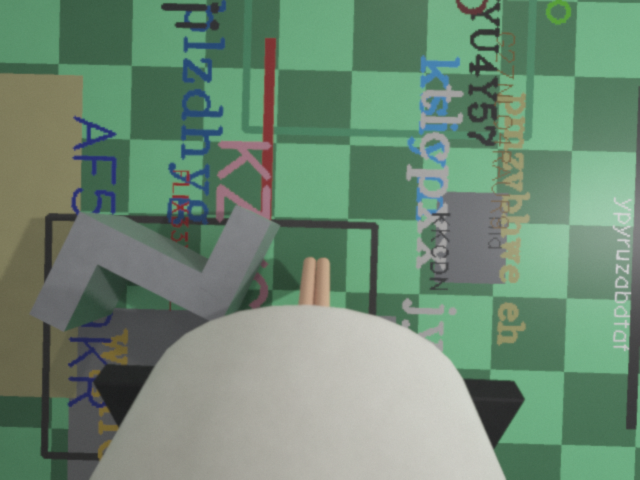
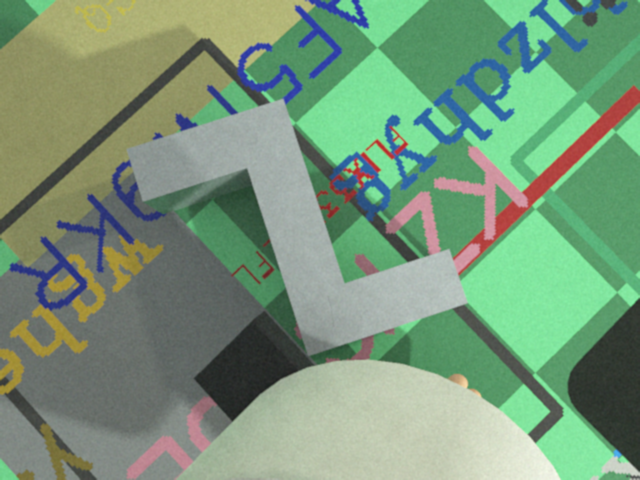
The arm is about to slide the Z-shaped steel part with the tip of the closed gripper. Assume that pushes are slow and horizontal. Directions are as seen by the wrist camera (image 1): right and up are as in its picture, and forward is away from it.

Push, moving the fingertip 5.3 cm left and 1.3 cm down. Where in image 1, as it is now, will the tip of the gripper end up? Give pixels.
[200, 302]

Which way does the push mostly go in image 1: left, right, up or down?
left

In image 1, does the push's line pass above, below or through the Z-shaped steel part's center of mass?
Below it

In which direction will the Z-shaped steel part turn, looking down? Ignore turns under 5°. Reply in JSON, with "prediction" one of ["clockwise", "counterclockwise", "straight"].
{"prediction": "clockwise"}
